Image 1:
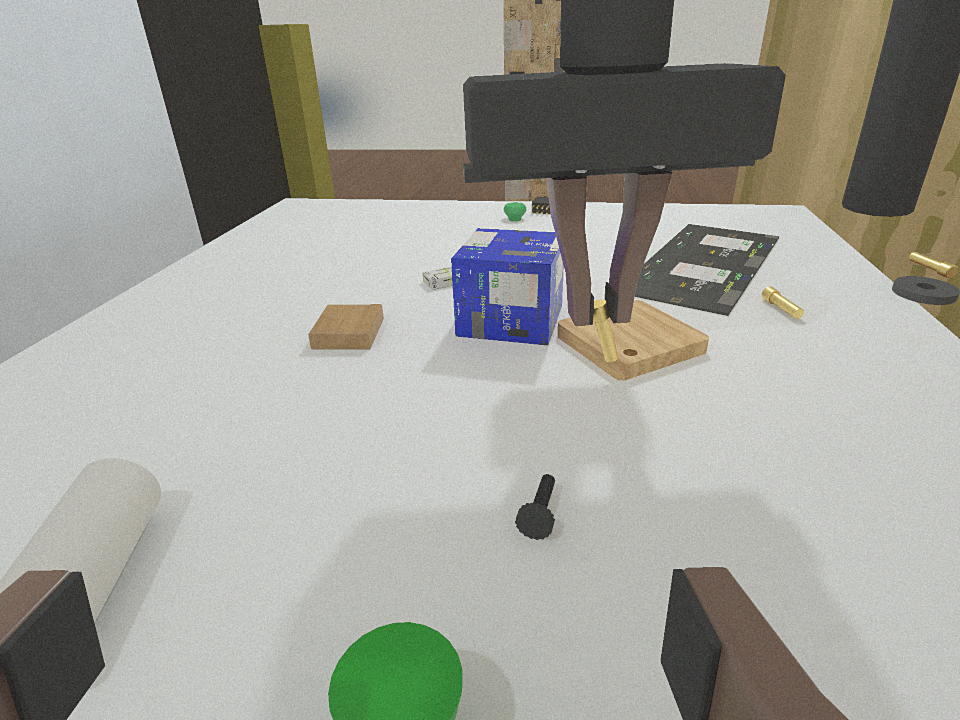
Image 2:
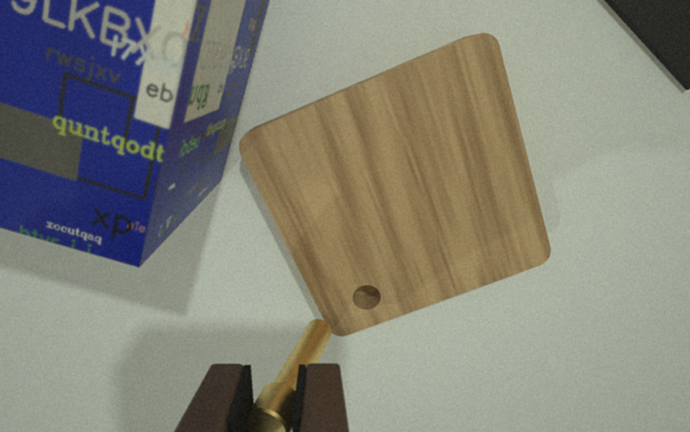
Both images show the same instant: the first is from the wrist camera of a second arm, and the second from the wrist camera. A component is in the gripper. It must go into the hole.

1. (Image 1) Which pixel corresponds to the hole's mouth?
(630, 352)

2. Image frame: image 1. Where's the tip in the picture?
(611, 358)

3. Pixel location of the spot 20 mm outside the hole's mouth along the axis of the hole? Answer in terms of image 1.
(633, 320)

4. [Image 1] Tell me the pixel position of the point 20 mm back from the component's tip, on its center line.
(603, 328)

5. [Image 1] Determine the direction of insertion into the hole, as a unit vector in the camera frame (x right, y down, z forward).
[0.03, 0.87, 0.50]

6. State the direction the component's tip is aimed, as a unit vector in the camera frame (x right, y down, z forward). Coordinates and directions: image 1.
[0.33, 0.80, 0.50]

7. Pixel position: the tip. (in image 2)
(320, 329)

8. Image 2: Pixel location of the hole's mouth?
(366, 297)

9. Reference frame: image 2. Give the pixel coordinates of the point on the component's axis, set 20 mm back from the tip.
(293, 377)

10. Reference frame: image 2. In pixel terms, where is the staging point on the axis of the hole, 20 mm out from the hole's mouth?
(373, 342)

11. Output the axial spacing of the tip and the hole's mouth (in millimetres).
2.1

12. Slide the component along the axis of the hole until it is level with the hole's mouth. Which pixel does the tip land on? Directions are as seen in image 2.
(320, 324)

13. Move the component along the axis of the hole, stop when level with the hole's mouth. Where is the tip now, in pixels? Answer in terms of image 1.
(611, 362)

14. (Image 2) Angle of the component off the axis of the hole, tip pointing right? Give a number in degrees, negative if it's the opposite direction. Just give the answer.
17

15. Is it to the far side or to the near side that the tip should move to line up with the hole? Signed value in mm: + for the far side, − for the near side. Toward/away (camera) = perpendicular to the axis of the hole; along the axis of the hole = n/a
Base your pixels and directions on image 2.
-8.3
